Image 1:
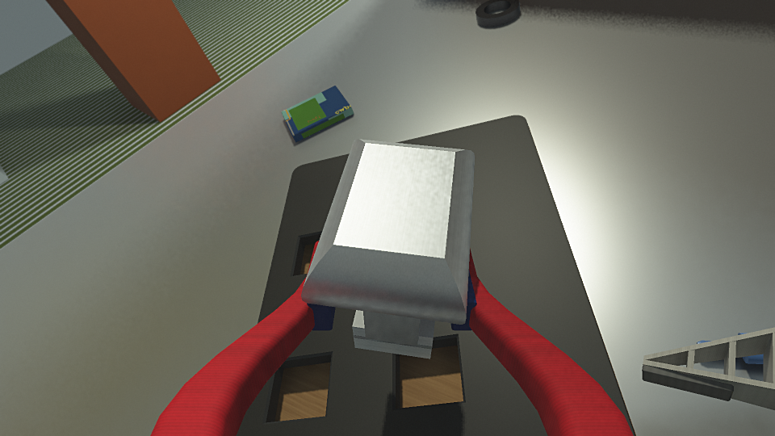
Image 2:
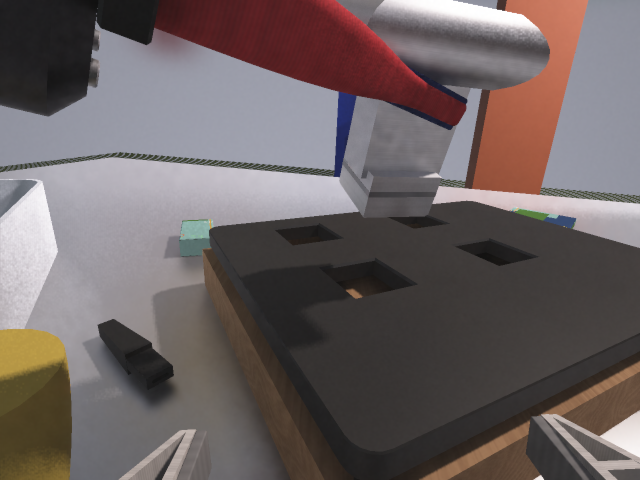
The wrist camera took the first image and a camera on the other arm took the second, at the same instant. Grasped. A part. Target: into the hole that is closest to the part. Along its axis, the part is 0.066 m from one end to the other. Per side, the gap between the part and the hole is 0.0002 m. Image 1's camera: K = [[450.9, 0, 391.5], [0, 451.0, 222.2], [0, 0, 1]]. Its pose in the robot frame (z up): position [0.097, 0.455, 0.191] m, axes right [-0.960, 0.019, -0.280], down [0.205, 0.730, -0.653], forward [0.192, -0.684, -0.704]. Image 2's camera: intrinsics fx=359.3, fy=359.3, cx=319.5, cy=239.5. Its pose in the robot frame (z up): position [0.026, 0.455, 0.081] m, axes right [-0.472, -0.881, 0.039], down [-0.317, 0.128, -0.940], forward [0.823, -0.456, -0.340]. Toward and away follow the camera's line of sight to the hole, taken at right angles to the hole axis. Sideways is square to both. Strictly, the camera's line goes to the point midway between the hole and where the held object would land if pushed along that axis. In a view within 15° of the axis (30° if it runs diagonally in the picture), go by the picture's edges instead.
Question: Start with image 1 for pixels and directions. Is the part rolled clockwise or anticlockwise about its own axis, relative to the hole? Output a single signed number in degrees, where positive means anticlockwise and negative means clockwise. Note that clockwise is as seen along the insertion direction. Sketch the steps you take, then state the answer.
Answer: Across its tip, its midline runs from [364, 317] to [431, 326]
Matched to the hole, that would run from [363, 321] to [431, 321]
So it's rolled about 9° clockwise
So: -9
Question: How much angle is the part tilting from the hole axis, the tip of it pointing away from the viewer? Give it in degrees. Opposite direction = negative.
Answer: 7
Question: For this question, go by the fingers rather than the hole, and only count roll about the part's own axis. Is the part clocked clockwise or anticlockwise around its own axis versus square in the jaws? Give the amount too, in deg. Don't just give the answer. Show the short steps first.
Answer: Across its tip, its midline runs from [364, 317] to [431, 326]
Square in the fingers, that would run from [363, 321] to [431, 321]
So it's rolled about 9° clockwise
So: Clockwise, 9°
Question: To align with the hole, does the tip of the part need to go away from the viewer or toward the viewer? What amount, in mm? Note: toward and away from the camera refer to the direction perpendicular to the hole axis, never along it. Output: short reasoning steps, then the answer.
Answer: Image 1: tip at [397, 321], hole at [426, 370]
Image 2: tip at [380, 199], hole at [366, 275]
Let g be the gap along the axis, d the offset away from image 1's camera, and s the offset to the right in image 1
s ≈ -0.8 mm
In image 1 it looks 19.9 mm out along the axis: 0.46 g + 0.89 d = 19.9
In image 2 it looks 29.8 mm out along the axis: 0.91 g + 0.37 d - 0.21 s = 29.8
Solving: g = 29.7 mm, d = 7.0 mm
So: Toward, 7.0 mm
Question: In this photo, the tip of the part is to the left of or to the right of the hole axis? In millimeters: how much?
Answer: Left, 0.8 mm
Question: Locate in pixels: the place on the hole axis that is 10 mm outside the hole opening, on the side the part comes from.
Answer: [420, 359]
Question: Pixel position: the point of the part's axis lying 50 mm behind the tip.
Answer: [399, 233]
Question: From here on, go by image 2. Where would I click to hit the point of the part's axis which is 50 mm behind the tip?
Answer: [421, 59]
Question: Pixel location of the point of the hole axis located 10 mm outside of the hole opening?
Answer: [368, 252]
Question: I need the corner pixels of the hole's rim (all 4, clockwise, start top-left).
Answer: [321, 267], [374, 258], [414, 283], [356, 296]
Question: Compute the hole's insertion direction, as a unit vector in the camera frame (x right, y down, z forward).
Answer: [-0.04, 0.94, 0.34]
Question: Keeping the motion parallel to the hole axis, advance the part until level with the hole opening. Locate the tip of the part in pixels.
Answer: [374, 269]
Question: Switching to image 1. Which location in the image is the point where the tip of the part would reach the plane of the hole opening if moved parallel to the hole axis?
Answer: [417, 357]
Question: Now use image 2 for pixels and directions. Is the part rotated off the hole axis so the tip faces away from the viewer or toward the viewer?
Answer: Away
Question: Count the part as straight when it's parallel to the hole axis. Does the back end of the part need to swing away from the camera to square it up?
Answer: Yes
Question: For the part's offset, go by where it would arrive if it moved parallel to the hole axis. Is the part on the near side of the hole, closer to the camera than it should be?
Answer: No
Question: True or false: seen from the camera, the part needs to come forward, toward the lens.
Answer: True
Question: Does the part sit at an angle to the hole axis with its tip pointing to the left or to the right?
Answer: Left
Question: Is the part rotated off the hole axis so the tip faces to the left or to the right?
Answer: Left
